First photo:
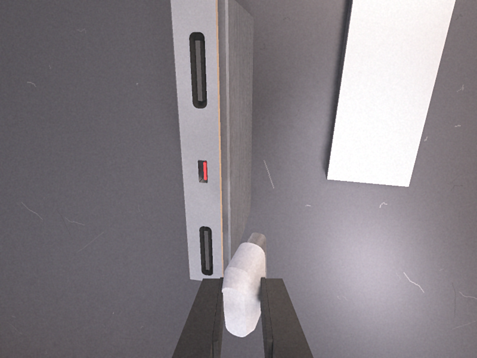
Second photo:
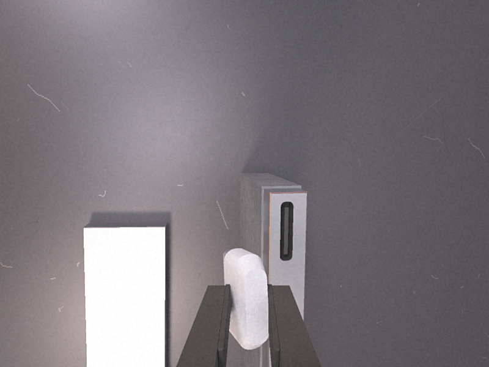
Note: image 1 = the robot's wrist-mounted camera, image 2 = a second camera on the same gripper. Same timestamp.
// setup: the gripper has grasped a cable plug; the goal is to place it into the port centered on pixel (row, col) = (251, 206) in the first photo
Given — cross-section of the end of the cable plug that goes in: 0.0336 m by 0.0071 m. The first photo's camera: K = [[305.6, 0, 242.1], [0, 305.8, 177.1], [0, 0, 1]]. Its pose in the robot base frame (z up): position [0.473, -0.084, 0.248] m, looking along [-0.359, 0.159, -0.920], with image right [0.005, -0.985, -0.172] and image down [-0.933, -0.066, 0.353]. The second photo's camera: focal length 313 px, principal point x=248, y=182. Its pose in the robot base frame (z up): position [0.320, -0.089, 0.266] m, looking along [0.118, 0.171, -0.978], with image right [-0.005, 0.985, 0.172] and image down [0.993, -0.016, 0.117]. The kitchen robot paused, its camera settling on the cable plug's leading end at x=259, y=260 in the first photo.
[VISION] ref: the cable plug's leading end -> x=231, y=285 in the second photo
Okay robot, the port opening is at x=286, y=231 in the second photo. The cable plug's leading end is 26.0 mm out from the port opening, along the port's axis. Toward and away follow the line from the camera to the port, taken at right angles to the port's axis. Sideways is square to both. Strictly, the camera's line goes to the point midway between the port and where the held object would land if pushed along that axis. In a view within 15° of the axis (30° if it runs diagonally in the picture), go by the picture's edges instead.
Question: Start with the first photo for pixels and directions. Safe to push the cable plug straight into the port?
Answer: Not yet. Tilt the cable plug's rear end 9° right and 12° to the near side, pivoting on its leading end. Move the cable plug 27.6 mm left and 26.1 mm to the far side. Then guide it straight in.
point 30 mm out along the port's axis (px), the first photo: x=189, y=286
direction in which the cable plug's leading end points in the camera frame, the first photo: [0.37, -0.47, 0.80]
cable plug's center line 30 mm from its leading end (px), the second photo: x=257, y=306
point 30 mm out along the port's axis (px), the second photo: x=305, y=249
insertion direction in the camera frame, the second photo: [-0.17, -0.12, 0.98]
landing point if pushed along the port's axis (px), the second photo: x=226, y=264
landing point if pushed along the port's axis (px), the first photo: x=265, y=232
